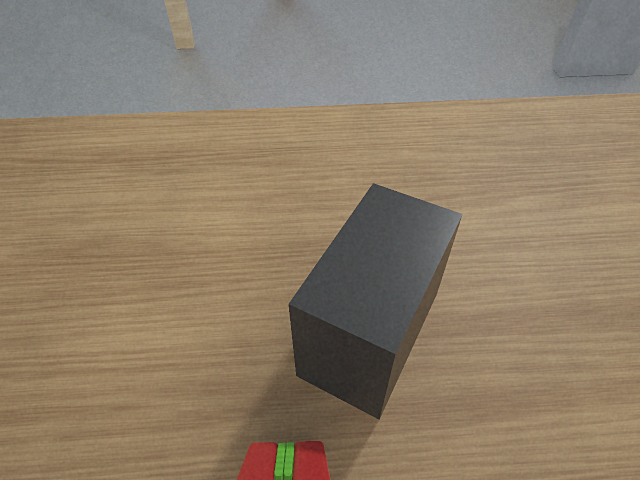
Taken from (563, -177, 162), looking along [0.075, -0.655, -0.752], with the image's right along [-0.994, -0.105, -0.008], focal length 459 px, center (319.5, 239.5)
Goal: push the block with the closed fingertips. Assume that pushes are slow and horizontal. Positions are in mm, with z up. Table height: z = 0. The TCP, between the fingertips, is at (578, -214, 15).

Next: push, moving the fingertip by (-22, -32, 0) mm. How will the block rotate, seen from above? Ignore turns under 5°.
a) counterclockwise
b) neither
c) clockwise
a

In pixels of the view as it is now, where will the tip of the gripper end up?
(367, 372)

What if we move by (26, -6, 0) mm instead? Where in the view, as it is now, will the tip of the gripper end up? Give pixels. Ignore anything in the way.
(207, 439)
